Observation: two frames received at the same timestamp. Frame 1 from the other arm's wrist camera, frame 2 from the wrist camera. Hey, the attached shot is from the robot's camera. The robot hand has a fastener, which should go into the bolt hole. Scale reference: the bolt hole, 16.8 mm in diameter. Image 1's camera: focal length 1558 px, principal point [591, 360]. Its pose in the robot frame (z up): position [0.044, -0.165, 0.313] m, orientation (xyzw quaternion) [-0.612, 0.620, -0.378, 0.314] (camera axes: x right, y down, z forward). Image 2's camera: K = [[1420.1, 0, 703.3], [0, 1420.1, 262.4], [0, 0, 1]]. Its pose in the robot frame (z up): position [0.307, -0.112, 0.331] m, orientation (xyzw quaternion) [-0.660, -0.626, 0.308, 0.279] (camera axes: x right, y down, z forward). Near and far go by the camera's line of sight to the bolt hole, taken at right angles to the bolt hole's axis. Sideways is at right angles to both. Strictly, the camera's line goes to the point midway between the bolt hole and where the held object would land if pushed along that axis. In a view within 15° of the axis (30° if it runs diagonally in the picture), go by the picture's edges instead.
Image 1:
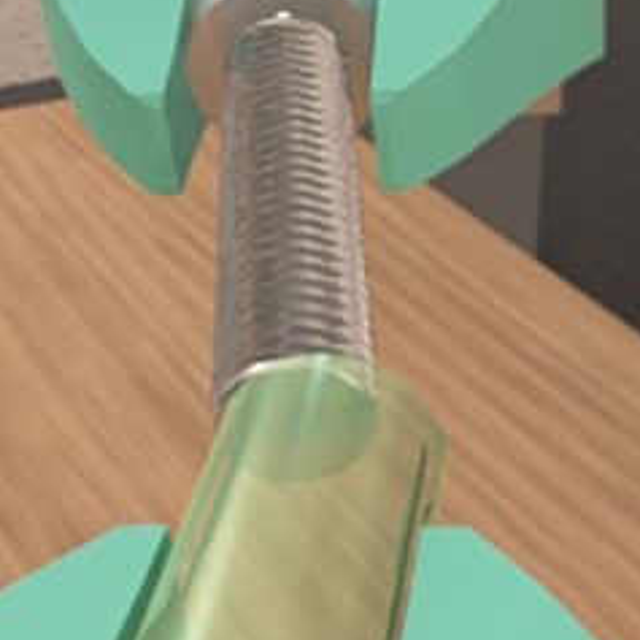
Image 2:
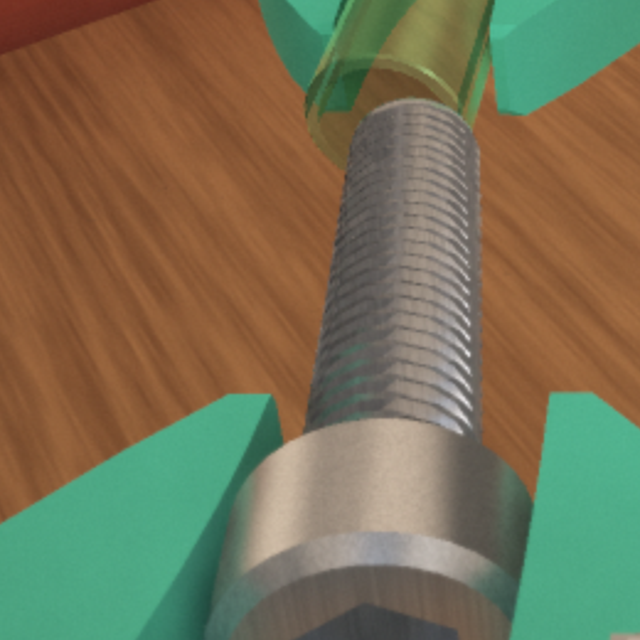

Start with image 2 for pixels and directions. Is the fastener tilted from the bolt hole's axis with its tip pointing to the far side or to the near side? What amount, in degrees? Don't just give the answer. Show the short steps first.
Tip at [415, 153]
50 mm back along its center line: [396, 406]
If it were straight, that would be at [310, 468]
The difference has a component of 72.2 px to the near side
At about 6.96 px/mm, that's 72.2 / 6.96 = 10.4 mm
Its back end leans asin(10.4 / 50) = 12° that way, so its tip points to the far side
Final answer: far side, 12°
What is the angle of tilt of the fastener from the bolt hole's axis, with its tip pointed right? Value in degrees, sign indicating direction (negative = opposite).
-6
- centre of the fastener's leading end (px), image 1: [296, 427]
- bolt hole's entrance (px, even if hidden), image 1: [334, 447]
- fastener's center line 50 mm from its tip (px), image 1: [289, 143]
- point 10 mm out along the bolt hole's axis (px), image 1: [351, 389]
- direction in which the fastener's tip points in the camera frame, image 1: [0.16, 0.64, -0.76]
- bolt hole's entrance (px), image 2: [386, 125]
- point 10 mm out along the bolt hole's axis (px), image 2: [368, 174]
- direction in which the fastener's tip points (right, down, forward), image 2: [-0.13, -0.53, 0.84]
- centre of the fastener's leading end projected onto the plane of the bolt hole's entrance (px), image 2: [422, 131]
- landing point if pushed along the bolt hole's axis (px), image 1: [287, 454]
